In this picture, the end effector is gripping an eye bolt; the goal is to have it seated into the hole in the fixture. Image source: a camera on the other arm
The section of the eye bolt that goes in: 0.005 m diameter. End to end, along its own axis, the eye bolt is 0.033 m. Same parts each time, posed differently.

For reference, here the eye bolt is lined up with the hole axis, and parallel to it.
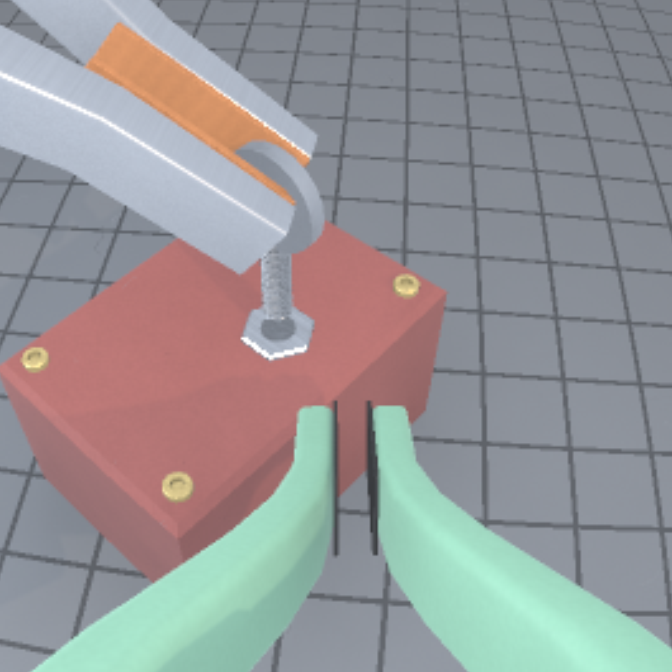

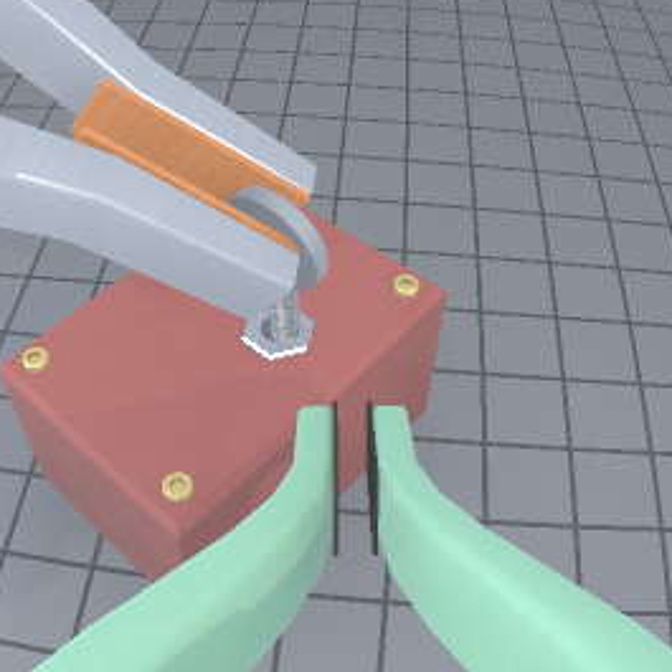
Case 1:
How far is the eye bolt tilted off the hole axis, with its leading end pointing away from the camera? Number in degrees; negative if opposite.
8

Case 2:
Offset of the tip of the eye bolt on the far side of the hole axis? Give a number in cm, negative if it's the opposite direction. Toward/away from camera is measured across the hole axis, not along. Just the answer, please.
-0.10

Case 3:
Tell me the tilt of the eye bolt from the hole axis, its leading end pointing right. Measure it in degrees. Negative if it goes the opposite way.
2
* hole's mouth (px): [278, 328]
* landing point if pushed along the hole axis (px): [285, 332]
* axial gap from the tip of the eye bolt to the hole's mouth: 0.05 cm

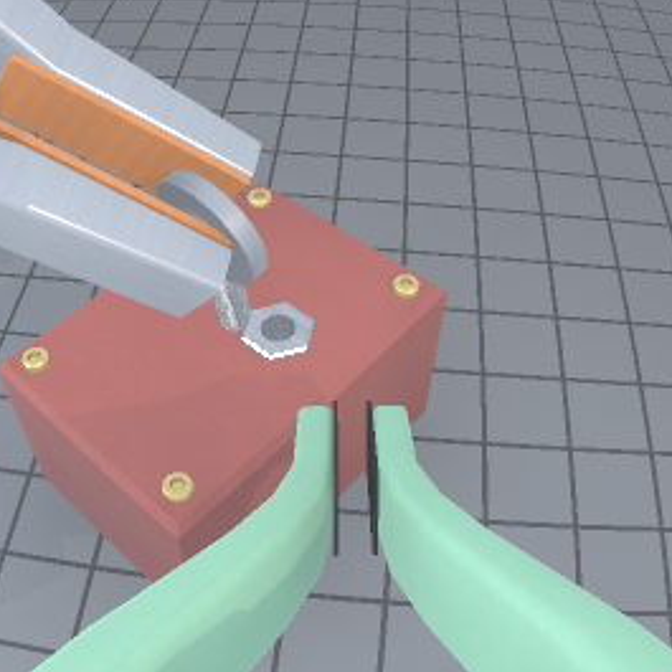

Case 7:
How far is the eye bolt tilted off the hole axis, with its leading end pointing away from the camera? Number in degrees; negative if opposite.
13

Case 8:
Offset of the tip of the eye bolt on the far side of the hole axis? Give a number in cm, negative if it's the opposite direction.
-0.73

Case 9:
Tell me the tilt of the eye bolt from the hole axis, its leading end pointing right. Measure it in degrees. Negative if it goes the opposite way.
4
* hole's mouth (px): [278, 328]
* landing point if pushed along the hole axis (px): [239, 364]
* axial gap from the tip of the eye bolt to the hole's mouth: 1.16 cm

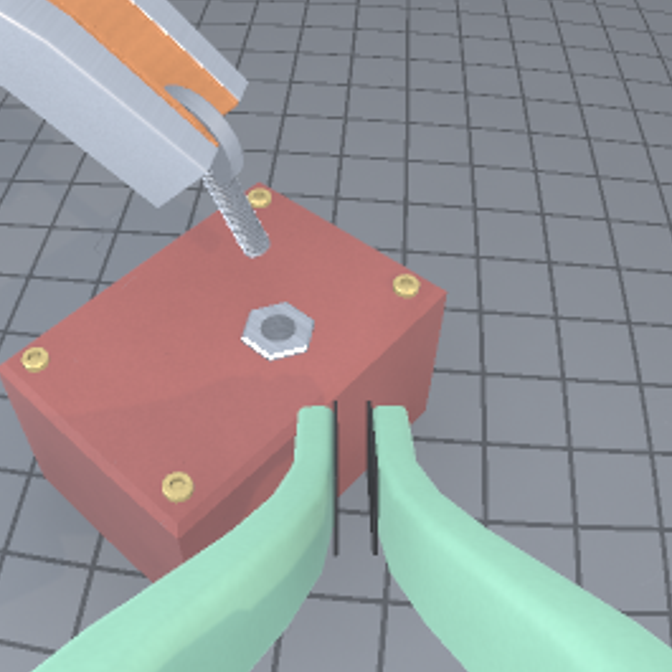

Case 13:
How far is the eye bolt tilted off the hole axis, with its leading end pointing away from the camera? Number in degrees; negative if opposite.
-4

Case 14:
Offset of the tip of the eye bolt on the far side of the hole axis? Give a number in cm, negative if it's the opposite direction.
0.98

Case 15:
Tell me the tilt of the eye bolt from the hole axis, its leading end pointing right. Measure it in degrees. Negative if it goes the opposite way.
20
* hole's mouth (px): [278, 328]
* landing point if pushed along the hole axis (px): [259, 287]
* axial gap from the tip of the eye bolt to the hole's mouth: 0.96 cm
